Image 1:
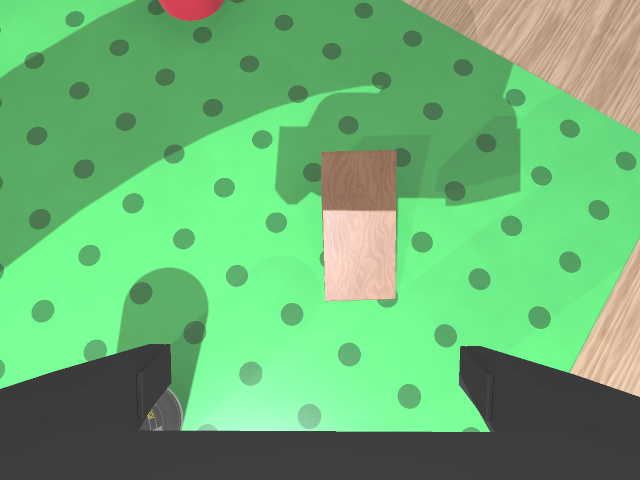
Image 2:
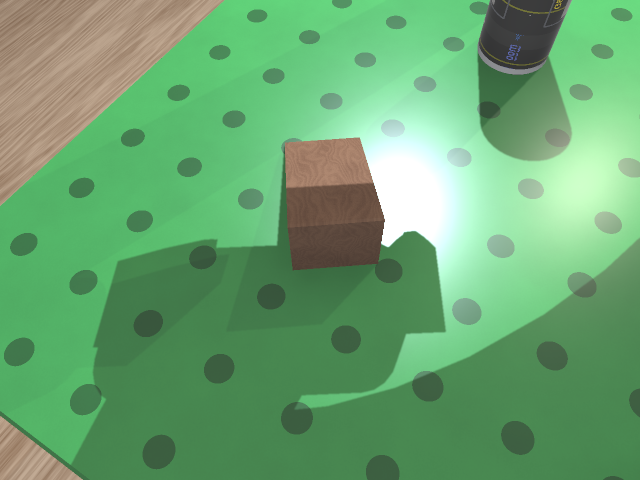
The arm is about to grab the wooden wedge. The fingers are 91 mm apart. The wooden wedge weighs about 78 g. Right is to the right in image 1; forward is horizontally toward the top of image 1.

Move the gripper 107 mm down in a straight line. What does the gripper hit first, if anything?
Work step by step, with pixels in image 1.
Path of the gripper's tip: [315, 364] to [315, 360]
Height above the table: 184 mm to 77 mm
Nothing is in the way.
Answer: Nothing
